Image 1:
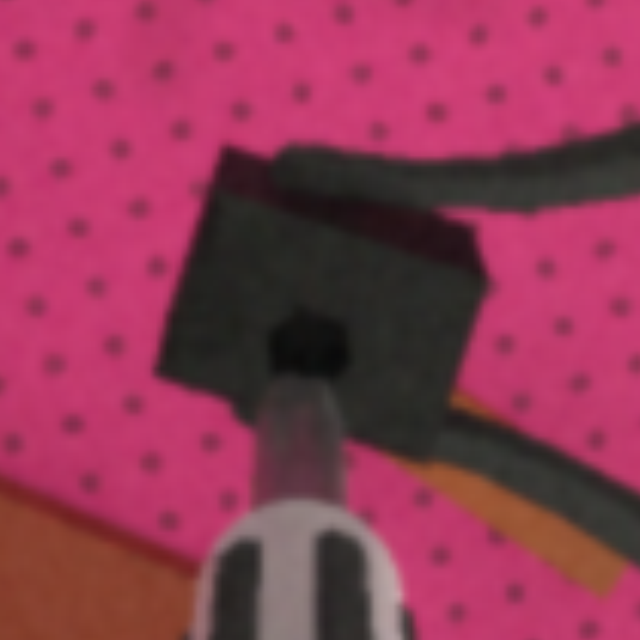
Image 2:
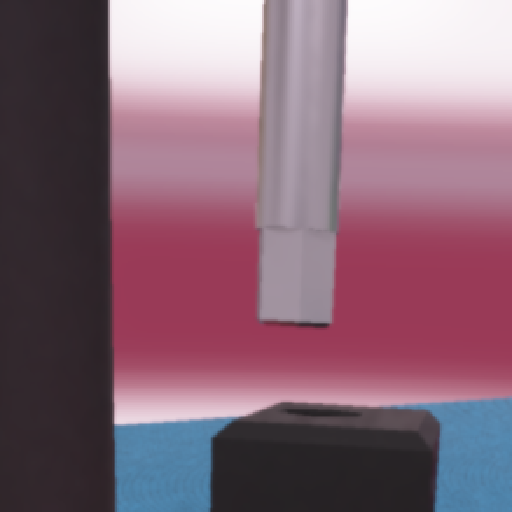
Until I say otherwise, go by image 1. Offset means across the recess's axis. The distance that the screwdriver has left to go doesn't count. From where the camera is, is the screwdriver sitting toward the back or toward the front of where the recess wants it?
back
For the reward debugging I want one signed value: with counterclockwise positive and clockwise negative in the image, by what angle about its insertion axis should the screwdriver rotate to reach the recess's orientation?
-17°
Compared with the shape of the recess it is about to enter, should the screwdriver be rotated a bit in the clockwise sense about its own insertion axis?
Yes
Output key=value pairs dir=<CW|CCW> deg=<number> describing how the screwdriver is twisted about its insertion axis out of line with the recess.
dir=CCW deg=17
